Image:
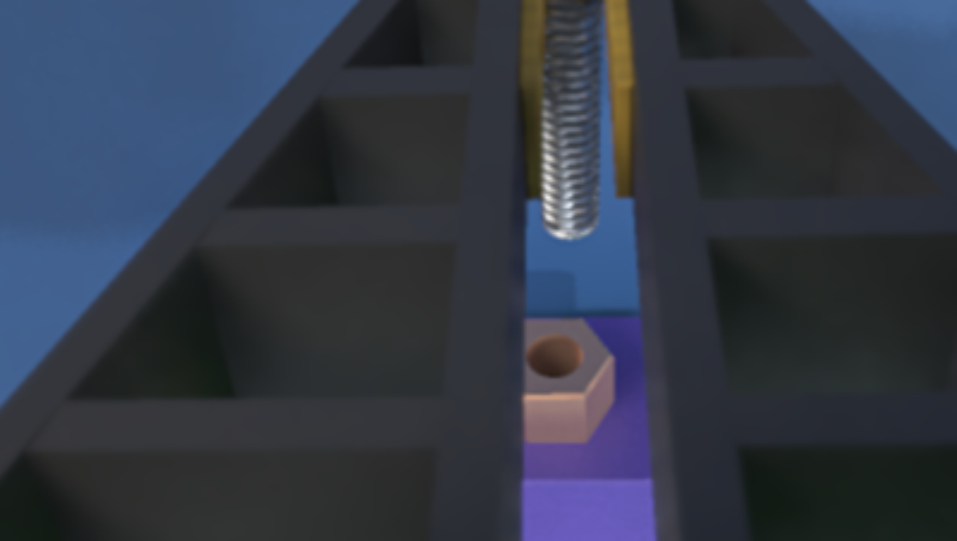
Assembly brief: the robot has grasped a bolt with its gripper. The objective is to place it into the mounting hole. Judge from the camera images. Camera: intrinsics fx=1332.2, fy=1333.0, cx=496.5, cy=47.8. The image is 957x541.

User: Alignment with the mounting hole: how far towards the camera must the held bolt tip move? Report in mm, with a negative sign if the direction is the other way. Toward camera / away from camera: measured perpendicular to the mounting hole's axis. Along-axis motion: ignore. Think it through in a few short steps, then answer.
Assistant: Tip at (569, 220), mounting hole at (554, 355)
Gap along the axis ≈ 30.6 mm
Pushed straight in, it lands at (576, 414)
Its miss has a component of 59.3 px towards the camera
Scale that way ≈ 6.82 px/mm
Offset = 59.3 / 6.82 = 8.7 mm
So: -8.7
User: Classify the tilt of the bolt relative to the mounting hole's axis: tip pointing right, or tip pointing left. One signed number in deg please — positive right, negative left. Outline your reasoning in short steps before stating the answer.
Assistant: Tip at (569, 220)
20 mm back along its center line: (570, 61)
If it were straight, that would be at (564, 62)
The difference has a component of 5.6 px right
At about 10.9 px/mm, that's 5.6 / 10.9 = 0.5 mm
Its tail end leans asin(0.5 / 20) = 1° that way, so its tip points left
So: -1
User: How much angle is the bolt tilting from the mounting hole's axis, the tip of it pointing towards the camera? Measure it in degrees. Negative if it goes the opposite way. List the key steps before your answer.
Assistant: If it were straight, the bolt would be seen about 46° from end-on
It's seen about 46° from end-on
Its tail end leans 46 - 46 = 0°
So: 0
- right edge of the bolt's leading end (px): (598, 219)
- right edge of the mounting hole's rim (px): (582, 354)
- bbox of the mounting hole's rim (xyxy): [526, 334, 582, 378]
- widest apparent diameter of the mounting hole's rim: 56 px
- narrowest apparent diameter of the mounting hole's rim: 44 px
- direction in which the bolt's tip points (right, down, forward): [0.03, 0.80, 0.59]
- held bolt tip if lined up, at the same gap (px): (545, 163)
